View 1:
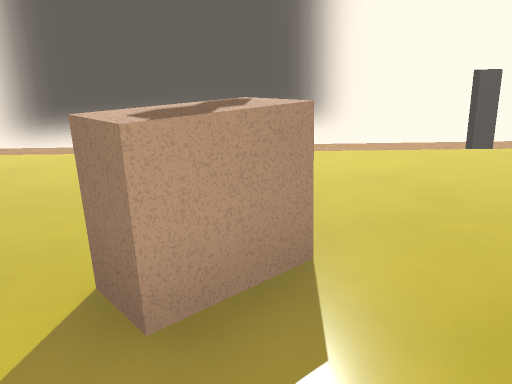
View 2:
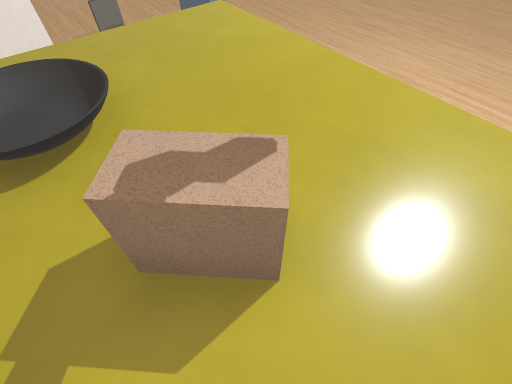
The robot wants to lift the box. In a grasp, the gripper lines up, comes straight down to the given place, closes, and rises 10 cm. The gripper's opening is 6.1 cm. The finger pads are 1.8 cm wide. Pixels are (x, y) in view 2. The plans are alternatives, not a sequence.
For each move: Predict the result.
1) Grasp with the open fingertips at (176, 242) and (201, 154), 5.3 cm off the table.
It's held firmly, and lifts cleanly.
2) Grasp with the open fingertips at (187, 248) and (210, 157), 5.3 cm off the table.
It's held firmly, and lifts cleanly.
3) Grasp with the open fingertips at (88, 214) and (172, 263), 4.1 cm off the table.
It slips out as the fingers close.
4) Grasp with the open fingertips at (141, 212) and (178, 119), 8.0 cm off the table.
The fingers miss it, and close on air.
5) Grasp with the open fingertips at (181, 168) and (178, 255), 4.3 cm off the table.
It's held firmly, and lifts cleanly.
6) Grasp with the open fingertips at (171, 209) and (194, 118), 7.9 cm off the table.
The fingers miss it, and close on air.
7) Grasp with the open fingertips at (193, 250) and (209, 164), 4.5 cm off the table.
It's held firmly, and lifts cleanly.
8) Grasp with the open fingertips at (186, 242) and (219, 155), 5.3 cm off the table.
It's held firmly, and lifts cleanly.
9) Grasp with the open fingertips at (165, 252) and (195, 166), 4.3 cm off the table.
It's held firmly, and lifts cleanly.
